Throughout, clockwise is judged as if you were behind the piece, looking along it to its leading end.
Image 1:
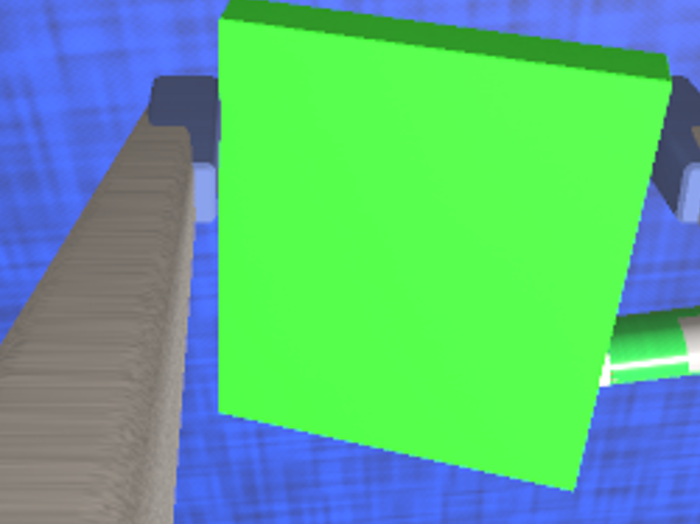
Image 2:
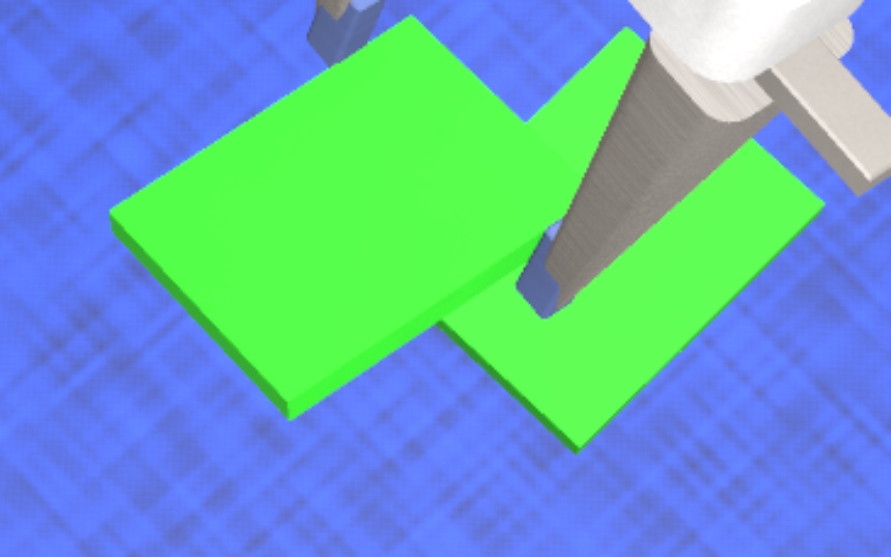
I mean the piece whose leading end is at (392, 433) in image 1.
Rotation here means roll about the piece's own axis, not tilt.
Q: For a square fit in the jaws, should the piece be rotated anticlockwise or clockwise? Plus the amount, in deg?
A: 14.3 deg anticlockwise
